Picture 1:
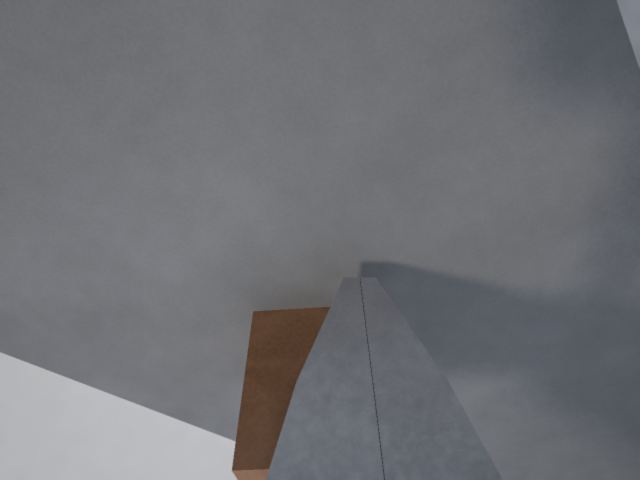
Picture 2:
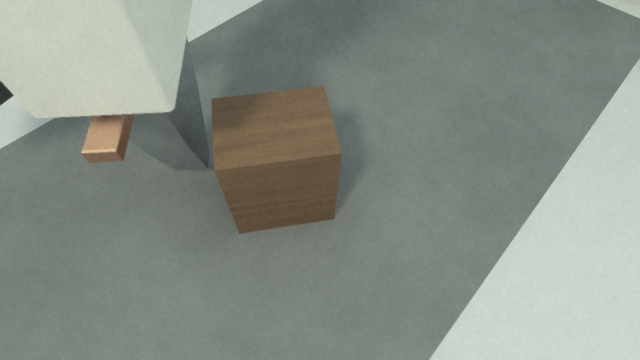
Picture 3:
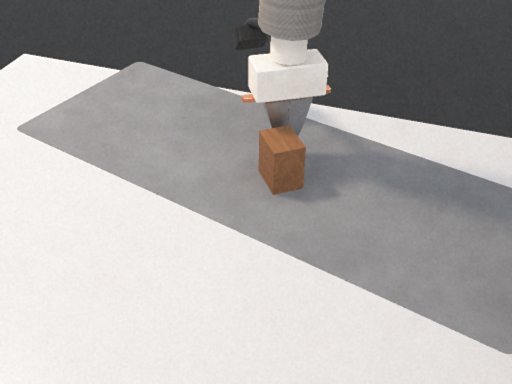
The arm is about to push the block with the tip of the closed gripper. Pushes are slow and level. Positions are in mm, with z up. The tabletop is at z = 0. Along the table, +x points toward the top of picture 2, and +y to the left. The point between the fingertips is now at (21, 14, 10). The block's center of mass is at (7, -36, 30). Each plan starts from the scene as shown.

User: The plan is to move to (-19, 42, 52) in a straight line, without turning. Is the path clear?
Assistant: Yes.

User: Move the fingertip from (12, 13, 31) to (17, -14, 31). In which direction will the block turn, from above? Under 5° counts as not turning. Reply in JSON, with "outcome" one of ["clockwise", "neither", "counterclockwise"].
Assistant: {"outcome": "clockwise"}

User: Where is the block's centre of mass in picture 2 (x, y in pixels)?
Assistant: (278, 164)

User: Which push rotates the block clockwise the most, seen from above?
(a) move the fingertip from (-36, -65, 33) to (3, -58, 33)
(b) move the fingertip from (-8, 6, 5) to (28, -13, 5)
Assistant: (b)

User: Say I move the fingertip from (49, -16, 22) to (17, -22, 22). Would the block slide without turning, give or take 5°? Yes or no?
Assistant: No

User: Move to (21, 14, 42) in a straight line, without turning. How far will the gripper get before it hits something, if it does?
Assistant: All the way

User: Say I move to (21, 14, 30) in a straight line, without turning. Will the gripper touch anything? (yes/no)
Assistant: no

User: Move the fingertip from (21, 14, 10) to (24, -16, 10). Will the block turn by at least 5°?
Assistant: Yes.
